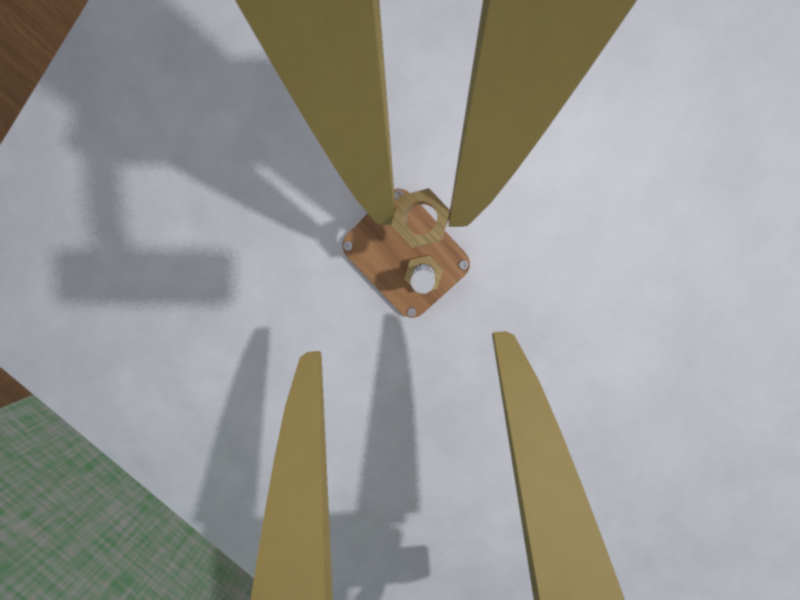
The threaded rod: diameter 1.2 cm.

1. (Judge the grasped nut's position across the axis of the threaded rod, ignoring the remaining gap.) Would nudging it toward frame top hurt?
Yes
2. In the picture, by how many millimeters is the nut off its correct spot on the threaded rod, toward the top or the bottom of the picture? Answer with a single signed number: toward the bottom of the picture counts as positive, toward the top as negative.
-28.1 mm
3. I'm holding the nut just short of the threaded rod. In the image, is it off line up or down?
up
